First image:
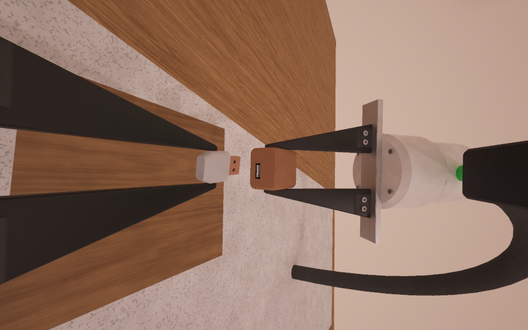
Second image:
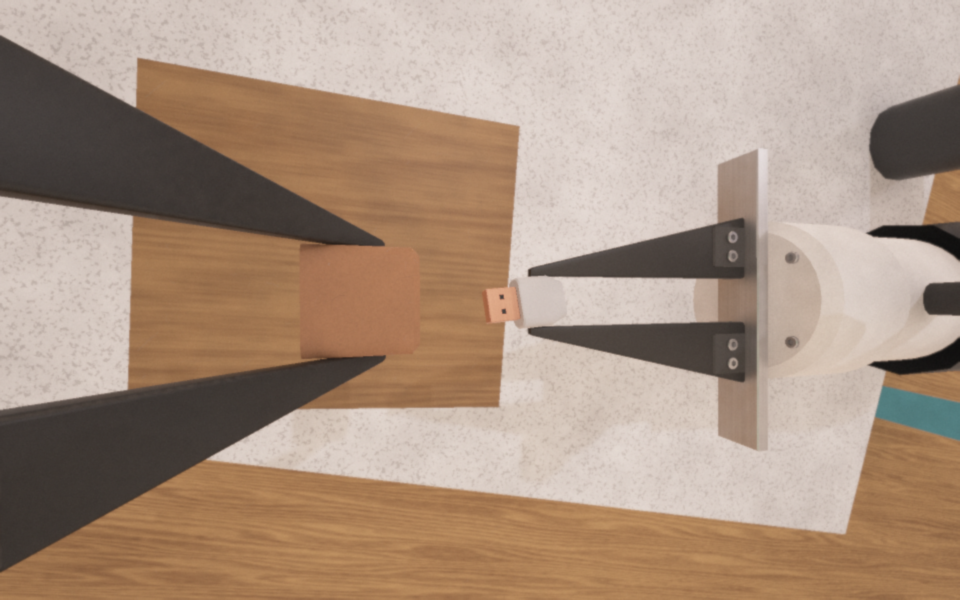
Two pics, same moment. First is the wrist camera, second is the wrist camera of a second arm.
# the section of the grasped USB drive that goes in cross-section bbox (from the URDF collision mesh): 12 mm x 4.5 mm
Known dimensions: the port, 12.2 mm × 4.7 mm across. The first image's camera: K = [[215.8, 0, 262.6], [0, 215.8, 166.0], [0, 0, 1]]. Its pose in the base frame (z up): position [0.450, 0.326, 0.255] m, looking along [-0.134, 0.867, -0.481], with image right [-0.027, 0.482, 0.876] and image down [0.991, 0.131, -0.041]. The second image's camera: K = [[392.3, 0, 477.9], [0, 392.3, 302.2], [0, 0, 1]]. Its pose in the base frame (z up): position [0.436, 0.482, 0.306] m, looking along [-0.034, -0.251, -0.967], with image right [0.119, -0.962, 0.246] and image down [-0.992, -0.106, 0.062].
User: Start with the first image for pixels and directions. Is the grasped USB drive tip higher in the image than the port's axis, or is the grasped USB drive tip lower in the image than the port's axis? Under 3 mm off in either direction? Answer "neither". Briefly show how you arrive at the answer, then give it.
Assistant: Leading end at [237, 164], port at [257, 171]
Gap along the axis ≈ 26.4 mm
Pushed straight in, it lands at [259, 165]
Its miss has a component of 5.4 px toward the top of the picture
Scale that way ≈ 1.29 px/mm
Offset = 5.4 / 1.29 = 4.2 mm
=> higher

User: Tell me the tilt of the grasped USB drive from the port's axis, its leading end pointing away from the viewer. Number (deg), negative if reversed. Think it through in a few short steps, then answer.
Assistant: If it were straight, the grasped USB drive would be seen about 40° from end-on
It's seen about 42° from end-on
Its back end leans 42 - 40 = 2° away from the viewer, so its leading end points toward the viewer
=> -2

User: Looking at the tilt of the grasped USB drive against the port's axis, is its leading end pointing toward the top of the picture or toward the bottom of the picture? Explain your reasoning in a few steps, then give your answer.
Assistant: Leading end at [237, 164]
30 mm back along its center line: [201, 167]
If it were straight, that would be at [202, 163]
The difference has a component of 4.4 px toward the bottom of the picture
At about 1.79 px/mm, that's 4.4 / 1.79 = 2.5 mm
Its back end leans asin(2.5 / 30) = 5° that way, so its leading end points toward the top of the picture
=> up

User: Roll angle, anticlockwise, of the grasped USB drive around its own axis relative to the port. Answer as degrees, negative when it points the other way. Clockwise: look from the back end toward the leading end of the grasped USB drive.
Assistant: -11

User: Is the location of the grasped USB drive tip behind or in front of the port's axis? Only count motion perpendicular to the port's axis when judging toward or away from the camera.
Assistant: in front

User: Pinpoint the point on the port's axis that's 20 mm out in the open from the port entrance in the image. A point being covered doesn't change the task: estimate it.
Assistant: [241, 171]

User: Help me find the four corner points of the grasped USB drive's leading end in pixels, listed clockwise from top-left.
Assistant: [236, 155], [241, 156], [239, 174], [234, 172]

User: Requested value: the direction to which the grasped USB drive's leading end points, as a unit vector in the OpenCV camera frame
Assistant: [0.57, -0.06, 0.82]

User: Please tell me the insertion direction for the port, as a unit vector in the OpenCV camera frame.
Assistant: [0.55, 0.02, 0.83]

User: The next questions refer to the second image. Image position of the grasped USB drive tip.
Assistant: [485, 306]

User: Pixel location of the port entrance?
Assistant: [411, 295]

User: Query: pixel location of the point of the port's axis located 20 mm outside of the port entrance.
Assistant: [467, 295]

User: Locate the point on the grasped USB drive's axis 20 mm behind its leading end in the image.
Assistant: [535, 301]

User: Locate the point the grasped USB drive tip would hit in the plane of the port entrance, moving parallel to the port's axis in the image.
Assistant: [412, 307]
